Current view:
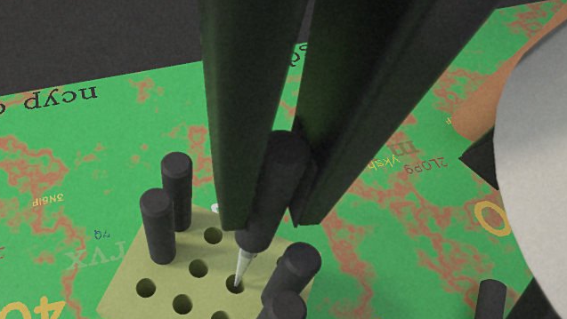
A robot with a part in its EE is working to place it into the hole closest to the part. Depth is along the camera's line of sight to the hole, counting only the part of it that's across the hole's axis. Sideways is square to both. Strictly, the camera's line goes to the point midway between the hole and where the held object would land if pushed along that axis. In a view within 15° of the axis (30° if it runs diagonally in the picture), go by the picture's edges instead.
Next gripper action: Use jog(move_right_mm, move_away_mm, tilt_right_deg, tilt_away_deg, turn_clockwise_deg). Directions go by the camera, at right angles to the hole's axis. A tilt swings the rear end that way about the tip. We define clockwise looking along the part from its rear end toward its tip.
jog(-0.2, 0.4, 0, 0, 0)

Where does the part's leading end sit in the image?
(235, 284)

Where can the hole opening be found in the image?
(235, 283)

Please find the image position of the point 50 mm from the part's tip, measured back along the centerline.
(258, 219)

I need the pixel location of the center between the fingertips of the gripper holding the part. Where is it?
(264, 203)

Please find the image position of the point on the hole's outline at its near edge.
(232, 293)

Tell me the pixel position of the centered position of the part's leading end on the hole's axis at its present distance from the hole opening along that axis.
(235, 283)

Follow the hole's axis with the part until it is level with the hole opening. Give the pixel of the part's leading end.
(235, 285)

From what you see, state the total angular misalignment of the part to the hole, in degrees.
0 deg
